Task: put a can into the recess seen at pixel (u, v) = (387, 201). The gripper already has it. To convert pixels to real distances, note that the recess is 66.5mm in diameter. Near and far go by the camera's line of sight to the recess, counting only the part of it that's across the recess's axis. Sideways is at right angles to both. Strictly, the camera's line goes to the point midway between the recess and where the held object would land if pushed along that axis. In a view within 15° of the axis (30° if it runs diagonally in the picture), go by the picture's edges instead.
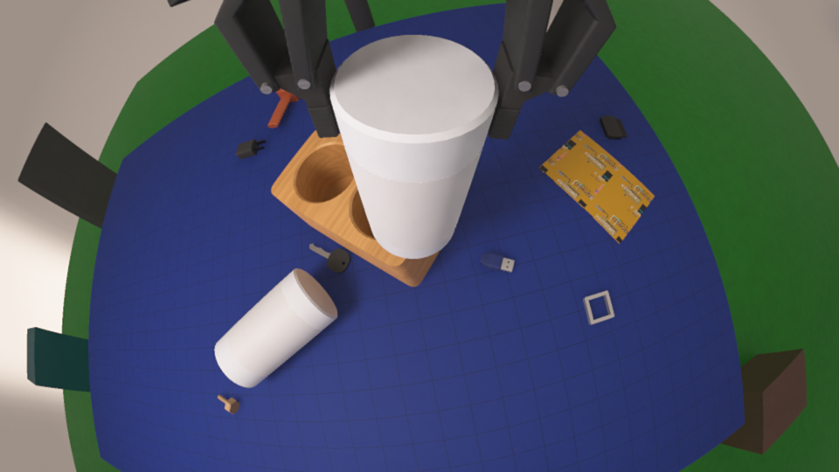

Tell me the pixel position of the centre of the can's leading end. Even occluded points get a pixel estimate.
[413, 218]
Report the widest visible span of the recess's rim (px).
78
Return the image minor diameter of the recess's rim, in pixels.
67
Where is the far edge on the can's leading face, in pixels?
[396, 186]
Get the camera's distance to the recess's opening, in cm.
25.5 cm
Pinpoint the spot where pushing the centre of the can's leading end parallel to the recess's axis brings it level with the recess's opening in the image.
[416, 225]
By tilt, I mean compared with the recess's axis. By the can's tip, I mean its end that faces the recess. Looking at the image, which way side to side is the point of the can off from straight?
Left
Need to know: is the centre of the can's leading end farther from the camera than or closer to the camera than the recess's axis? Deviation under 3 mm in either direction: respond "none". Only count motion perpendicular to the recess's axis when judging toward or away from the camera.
closer
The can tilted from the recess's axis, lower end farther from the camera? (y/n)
yes
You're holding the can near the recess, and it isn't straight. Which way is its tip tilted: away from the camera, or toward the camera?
away
